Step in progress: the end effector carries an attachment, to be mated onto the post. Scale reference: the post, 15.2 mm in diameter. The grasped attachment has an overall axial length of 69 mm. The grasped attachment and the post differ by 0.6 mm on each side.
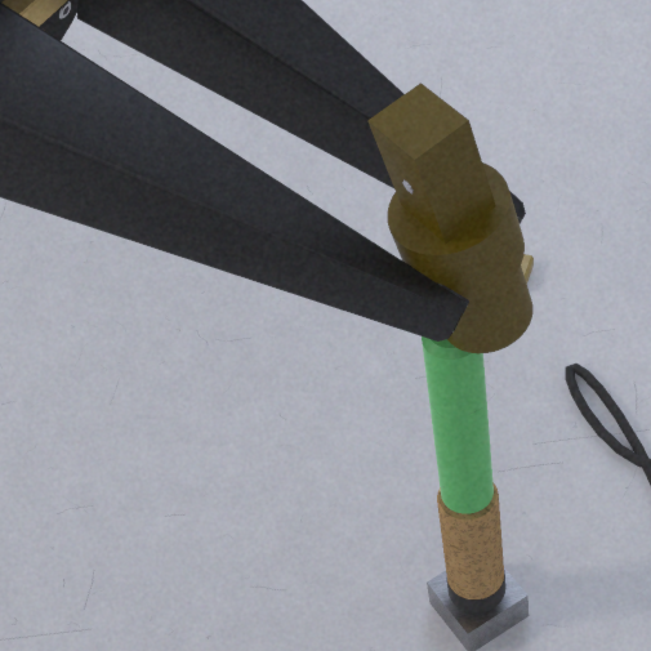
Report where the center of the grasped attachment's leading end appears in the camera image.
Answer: (486, 315)
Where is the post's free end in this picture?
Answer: (451, 331)
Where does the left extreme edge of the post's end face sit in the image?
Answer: (429, 333)
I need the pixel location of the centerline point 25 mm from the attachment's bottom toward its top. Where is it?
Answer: (464, 252)
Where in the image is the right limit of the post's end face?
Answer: (473, 329)
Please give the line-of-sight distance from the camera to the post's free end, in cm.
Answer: 34.2 cm
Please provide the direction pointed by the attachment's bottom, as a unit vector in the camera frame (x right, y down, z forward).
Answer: [0.22, 0.58, 0.78]
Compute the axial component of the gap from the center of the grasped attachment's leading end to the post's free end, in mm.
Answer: 2
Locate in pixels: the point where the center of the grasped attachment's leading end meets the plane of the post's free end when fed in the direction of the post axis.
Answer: (487, 321)
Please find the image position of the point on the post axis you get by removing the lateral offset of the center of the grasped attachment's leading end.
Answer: (450, 325)
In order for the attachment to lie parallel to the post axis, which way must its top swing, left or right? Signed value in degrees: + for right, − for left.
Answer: +10
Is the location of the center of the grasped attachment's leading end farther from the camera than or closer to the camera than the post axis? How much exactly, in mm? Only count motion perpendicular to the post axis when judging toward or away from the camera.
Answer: 2 mm farther
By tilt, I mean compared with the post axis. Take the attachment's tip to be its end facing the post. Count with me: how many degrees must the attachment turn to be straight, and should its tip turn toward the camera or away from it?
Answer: 5 degrees, toward the camera.
